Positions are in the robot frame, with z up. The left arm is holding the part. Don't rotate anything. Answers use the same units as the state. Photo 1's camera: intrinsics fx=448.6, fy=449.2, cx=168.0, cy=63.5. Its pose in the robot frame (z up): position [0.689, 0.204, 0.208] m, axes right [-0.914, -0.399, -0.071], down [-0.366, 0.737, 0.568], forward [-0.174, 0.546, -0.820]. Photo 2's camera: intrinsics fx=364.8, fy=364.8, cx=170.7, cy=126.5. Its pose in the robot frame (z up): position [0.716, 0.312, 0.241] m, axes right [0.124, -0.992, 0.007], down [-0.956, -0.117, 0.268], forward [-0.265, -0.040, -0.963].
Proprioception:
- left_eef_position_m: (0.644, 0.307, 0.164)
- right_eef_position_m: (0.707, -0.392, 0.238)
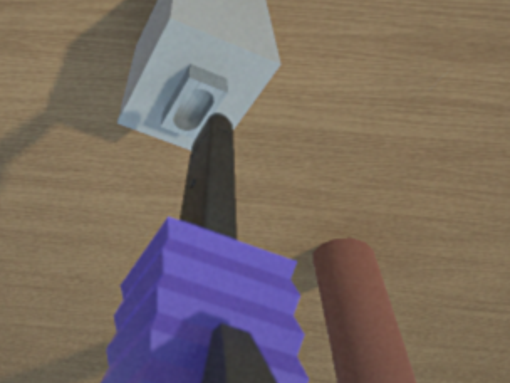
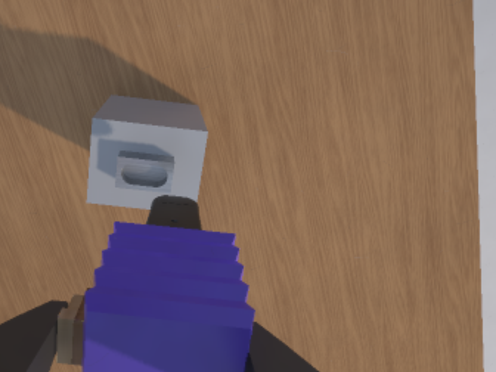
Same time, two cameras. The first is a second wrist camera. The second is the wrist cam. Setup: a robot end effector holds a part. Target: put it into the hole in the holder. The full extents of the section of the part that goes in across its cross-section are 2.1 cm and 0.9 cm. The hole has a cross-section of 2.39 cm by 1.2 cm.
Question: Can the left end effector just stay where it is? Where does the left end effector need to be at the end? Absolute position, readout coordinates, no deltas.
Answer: (0.644, 0.307, 0.164)
